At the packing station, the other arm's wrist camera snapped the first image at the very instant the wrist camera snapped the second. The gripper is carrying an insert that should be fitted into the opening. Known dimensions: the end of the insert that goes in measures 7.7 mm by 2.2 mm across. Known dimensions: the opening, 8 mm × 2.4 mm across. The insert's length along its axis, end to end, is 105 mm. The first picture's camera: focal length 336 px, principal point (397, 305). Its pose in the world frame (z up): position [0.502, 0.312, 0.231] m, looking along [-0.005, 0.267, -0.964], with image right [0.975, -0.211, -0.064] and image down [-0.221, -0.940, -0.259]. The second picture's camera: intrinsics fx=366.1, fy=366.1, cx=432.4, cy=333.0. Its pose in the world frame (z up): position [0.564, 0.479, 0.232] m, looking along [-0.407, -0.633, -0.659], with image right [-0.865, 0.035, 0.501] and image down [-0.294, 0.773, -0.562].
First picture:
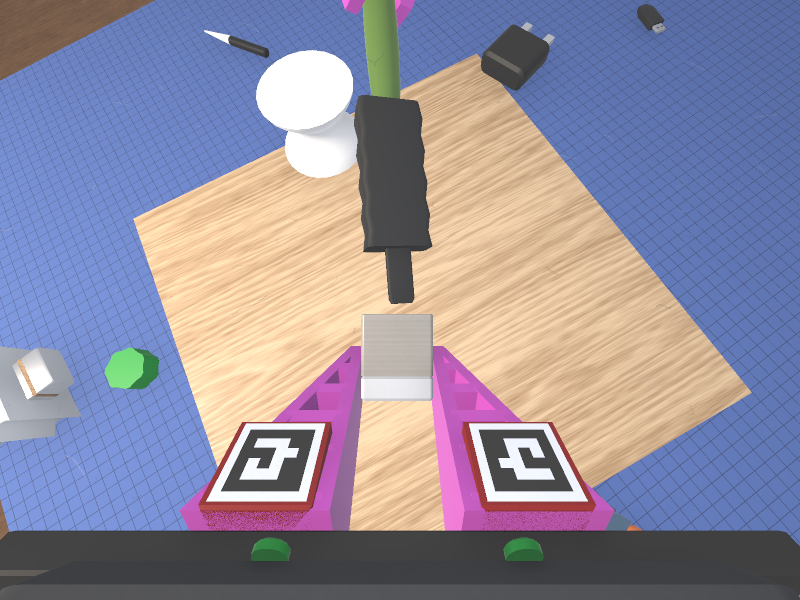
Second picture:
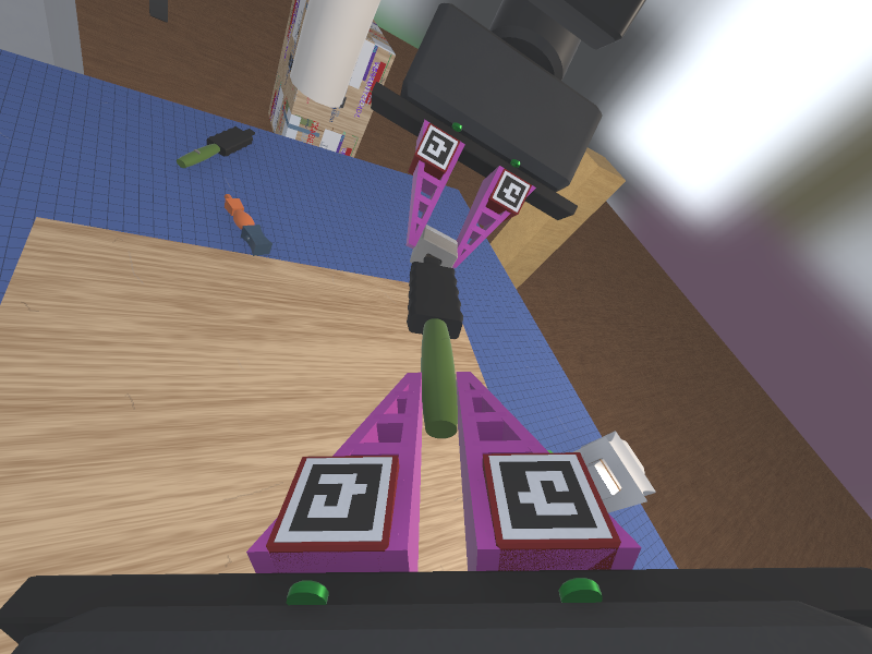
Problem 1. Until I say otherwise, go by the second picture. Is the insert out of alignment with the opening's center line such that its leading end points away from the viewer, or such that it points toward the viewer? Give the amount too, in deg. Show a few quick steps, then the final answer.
If it were straight, the insert would be seen about 21° from end-on
It's seen about 23° from end-on
Its rear end leans 23 - 21 = 2° away from the viewer, so its leading end points toward the viewer
So: Toward, 2°
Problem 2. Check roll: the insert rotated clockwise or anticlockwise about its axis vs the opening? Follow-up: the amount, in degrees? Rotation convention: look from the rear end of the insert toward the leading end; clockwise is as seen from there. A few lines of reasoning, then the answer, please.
Across its leading end, its midline runs from (425, 258) to (437, 260)
Matched to the opening, that would run from (425, 256) to (437, 262)
So it's rolled about 16° anticlockwise
So: Anticlockwise, 16°
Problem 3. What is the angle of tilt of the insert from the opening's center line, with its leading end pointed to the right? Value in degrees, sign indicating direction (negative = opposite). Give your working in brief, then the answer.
Leading end at (431, 259)
50 mm back along its center line: (434, 313)
If it were straight, that would be at (425, 308)
The difference has a component of 9.4 px to the right
At about 2.71 px/mm, that's 9.4 / 2.71 = 3.5 mm
Its rear end leans asin(3.5 / 50) = 4° that way, so its leading end points to the left
So: -4
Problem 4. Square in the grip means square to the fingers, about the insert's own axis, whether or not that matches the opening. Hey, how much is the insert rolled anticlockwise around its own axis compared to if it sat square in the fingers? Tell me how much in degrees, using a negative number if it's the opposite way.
-13
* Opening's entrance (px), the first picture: (397, 313)
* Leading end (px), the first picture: (401, 303)
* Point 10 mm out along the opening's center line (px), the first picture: (397, 280)
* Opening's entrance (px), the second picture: (433, 259)
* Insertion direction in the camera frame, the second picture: [0.04, -0.54, 0.84]
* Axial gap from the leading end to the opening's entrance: 3.1 mm
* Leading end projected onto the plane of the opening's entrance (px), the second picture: (431, 256)
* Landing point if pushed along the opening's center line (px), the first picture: (402, 313)
